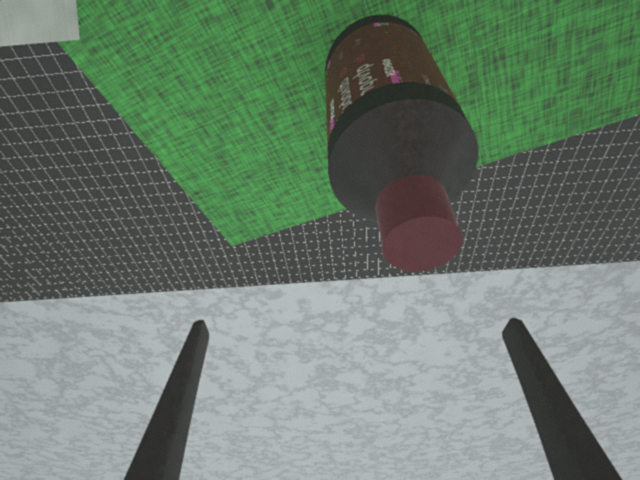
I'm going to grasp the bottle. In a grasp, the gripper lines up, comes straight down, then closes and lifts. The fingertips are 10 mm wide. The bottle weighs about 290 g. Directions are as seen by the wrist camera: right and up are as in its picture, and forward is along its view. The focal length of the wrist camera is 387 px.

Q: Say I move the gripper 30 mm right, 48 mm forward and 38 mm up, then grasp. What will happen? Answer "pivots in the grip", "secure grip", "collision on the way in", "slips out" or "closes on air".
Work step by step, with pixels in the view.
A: Open fingertips: (315, 206) and (523, 204)
Their height above the table: 130 mm
Way in: clear.
The fingers overlap it by 25 mm from their tips.
Width at the pads: 28 mm
Once gripped, the pads press on it head-on.
Weight: about 290 g
Center of mass: (388, 119), 2 mm horizontally from the middle of where it's gripped
The pads can hold that.
Answer: secure grip
